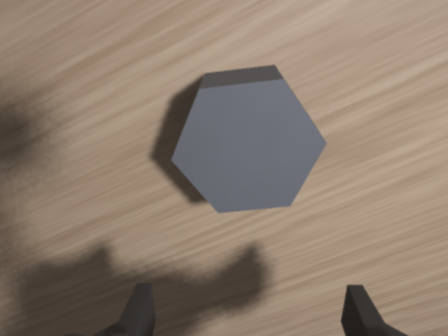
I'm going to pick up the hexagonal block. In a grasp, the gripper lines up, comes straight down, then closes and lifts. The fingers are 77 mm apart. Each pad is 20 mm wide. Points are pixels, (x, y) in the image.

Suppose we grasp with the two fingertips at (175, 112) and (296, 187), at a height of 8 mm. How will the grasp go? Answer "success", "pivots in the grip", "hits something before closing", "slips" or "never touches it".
success
